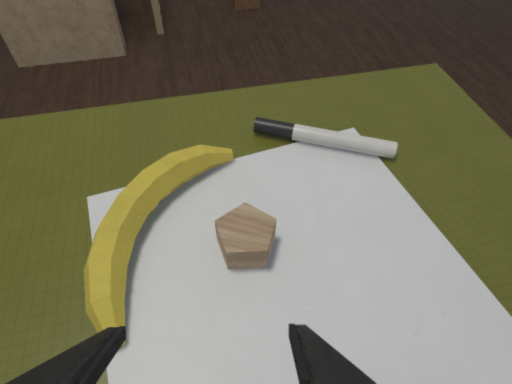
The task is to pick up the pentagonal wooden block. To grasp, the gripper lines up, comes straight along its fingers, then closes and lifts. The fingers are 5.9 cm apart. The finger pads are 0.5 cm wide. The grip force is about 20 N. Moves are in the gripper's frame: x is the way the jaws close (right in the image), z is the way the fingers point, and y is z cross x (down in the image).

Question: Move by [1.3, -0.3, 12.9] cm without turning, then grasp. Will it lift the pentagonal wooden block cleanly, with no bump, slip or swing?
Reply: No
